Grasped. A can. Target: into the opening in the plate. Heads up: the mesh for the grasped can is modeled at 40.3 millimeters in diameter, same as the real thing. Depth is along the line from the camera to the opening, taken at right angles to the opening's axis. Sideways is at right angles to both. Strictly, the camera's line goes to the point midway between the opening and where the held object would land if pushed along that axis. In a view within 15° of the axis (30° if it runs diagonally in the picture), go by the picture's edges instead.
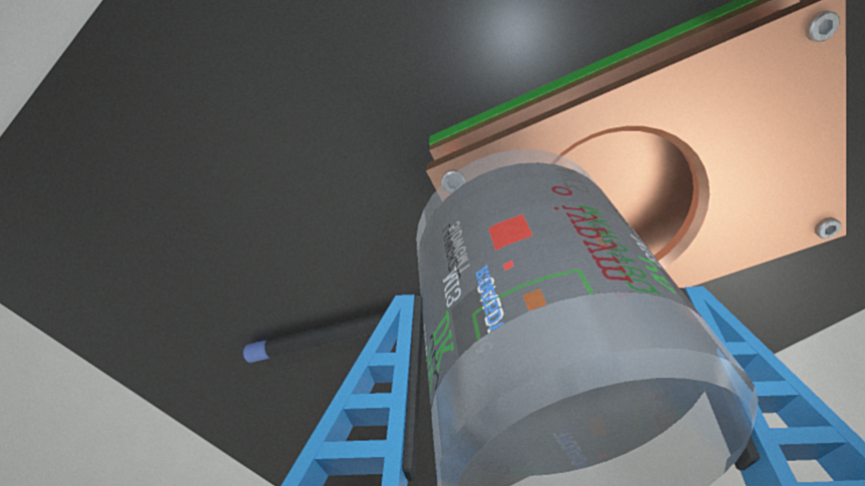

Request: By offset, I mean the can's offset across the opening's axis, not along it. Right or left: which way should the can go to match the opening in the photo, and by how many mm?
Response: Right, 25 mm
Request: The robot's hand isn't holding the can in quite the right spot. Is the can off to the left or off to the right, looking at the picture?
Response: It's off to the left.
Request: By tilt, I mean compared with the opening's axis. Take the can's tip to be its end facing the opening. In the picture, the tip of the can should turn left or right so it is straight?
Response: right
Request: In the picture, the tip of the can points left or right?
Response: left
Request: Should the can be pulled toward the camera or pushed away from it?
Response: pushed
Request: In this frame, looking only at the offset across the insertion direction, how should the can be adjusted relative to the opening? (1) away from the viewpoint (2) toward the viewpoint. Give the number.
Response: 1
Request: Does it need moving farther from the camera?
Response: Yes.
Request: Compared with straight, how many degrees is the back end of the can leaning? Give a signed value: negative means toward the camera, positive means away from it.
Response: +8°
